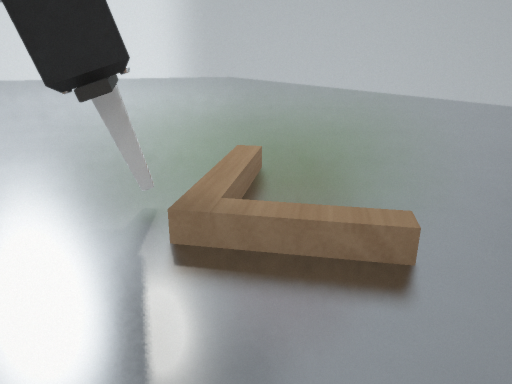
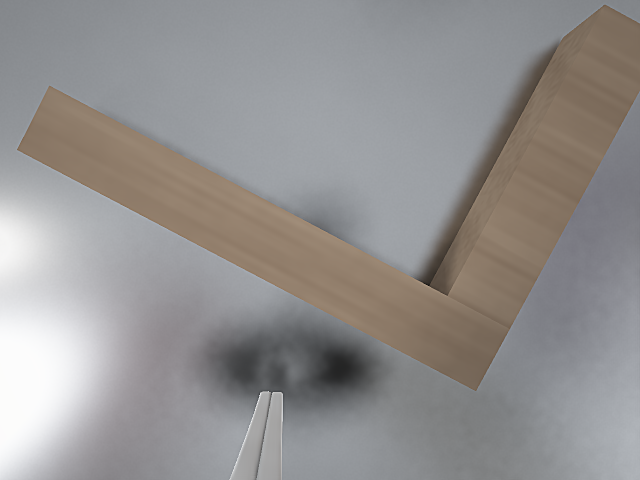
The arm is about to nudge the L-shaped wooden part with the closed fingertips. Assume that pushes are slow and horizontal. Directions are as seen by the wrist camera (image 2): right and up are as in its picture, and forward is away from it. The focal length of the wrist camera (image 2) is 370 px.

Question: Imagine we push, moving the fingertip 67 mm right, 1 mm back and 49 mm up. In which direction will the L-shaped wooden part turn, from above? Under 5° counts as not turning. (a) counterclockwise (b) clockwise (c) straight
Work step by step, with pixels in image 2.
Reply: The push goes from (272, 399) to (497, 239).
In image 2, it goes mostly right.
The center of mass is at (372, 213).
The push's line passes below the center of mass.
Pushing right, below the center of mass, turns it counterclockwise.
Answer: a
